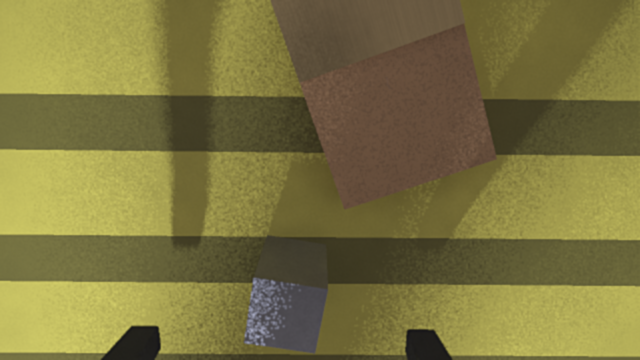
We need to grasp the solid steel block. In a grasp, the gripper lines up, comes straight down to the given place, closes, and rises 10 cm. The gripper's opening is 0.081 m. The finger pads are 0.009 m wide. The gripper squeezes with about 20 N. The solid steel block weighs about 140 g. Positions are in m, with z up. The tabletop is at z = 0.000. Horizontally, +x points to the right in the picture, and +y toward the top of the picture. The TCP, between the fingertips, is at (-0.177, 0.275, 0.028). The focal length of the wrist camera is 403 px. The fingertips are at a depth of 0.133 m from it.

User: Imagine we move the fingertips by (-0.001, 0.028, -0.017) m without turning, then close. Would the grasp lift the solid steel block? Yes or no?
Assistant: No
